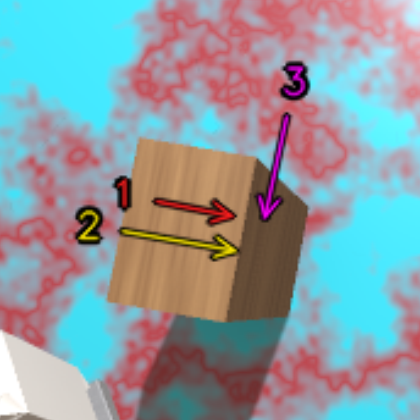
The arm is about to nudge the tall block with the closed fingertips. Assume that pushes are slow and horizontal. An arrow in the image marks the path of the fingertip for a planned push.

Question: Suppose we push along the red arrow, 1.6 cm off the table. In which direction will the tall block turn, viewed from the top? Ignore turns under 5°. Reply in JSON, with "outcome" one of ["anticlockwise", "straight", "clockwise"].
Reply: {"outcome": "clockwise"}

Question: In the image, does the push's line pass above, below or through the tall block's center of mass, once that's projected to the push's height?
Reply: Above it

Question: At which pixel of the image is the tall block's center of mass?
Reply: (228, 244)

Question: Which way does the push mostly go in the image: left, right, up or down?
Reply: right

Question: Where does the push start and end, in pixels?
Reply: From (156, 201) to (231, 215)
